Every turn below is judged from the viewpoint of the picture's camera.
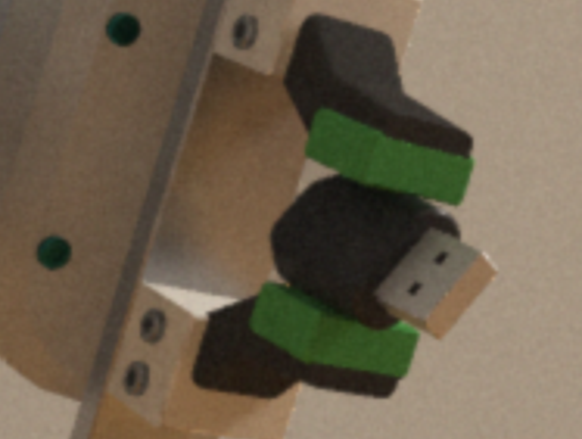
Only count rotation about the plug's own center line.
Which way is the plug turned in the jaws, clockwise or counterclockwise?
clockwise

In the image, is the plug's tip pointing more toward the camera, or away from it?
toward

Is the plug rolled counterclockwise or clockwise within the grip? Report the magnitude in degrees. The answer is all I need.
29° clockwise
